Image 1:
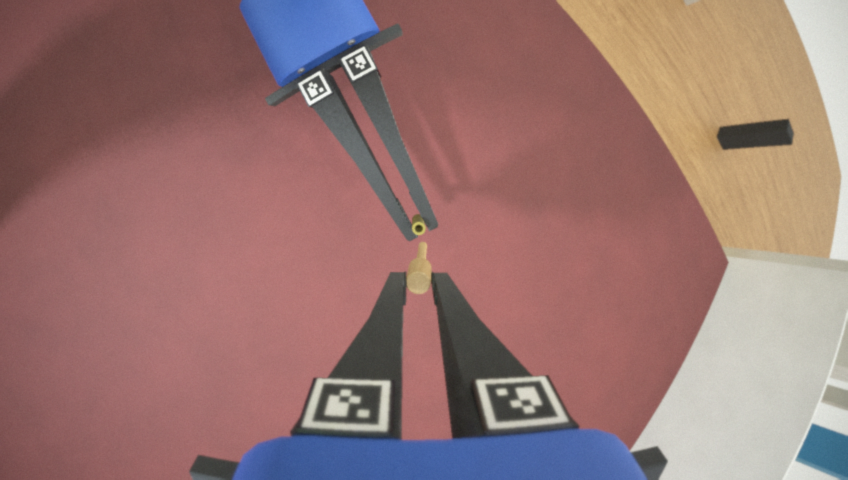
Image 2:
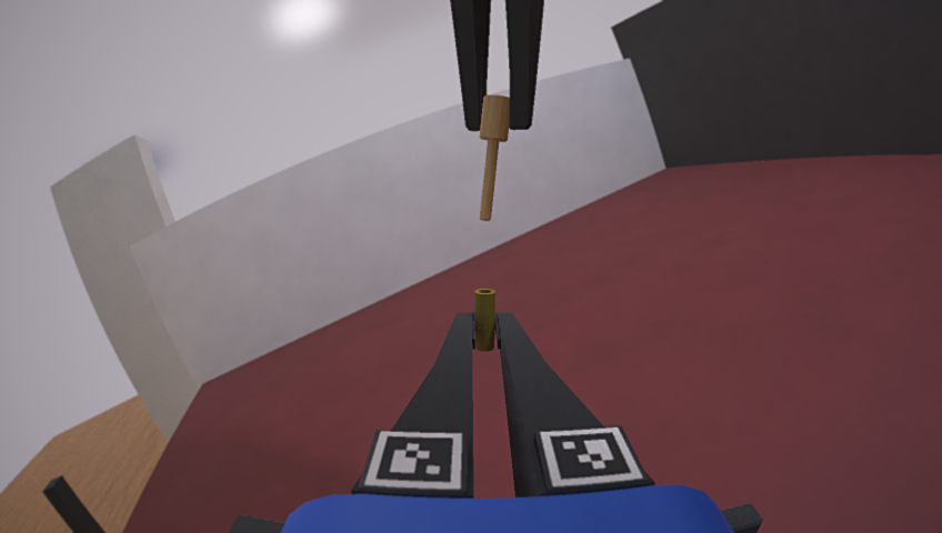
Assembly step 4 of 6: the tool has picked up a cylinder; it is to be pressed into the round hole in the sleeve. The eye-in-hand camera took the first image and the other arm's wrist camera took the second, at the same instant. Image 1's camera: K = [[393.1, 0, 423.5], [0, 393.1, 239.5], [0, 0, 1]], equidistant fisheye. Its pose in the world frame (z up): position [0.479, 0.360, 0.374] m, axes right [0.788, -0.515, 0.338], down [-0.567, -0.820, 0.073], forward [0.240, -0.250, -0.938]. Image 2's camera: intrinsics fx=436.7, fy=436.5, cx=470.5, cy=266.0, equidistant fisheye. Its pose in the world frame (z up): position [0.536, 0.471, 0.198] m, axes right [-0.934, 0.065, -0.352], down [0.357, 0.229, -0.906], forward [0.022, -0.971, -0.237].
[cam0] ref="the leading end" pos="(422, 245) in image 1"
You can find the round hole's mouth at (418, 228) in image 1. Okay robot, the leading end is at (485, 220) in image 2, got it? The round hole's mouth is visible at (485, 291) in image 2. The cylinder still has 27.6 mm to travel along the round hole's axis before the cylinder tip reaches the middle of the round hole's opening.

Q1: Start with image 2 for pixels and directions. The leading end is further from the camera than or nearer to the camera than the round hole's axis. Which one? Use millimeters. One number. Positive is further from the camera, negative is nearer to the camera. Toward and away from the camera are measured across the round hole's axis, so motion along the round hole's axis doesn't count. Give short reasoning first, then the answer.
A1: Image 2: leading end at (485, 220), round hole at (485, 291)
Image 1: leading end at (422, 245), round hole at (418, 228)
Let g be the gap along the axis, d the offset away from image 2's camera, and s the offset to the right in image 2
s ≈ -0.2 mm
In image 2 it looks 27.3 mm out along the axis: 0.96 g + 0.28 d = 27.3
In image 1 it looks 9.2 mm out along the axis: 0.24 g + 0.91 d + 0.32 s = 9.2
Solving: g = 27.6 mm, d = 2.9 mm
Answer: +2.9
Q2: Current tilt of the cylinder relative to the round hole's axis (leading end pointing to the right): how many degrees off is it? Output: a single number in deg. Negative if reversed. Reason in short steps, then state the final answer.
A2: Leading end at (485, 220)
30 mm back along its center line: (493, 142)
If it were straight, that would be at (485, 142)
The difference has a component of 7.9 px to the right
At about 2.64 px/mm, that's 7.9 / 2.64 = 3.0 mm
Its back end leans asin(3.0 / 30) = 6° that way, so its leading end points to the left
Answer: -6
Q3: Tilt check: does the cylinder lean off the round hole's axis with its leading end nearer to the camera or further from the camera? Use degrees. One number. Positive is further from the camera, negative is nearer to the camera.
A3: -2
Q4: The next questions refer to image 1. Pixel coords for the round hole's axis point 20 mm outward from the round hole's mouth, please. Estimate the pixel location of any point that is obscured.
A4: (419, 237)
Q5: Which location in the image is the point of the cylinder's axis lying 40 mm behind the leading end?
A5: (419, 275)
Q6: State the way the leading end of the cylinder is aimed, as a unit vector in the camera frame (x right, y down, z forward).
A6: [0.04, -0.33, 0.94]
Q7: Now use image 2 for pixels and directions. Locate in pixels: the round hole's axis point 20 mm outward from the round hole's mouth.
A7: (485, 241)
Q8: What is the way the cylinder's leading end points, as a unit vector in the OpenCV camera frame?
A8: [-0.10, 0.97, 0.21]
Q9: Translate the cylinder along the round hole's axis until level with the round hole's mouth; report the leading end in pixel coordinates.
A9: (484, 289)
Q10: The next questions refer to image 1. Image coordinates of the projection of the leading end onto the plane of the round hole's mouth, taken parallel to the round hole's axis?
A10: (421, 232)
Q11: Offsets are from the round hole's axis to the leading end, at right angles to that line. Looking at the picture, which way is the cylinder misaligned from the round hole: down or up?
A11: Down
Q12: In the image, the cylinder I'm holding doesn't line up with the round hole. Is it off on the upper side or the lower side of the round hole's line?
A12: lower
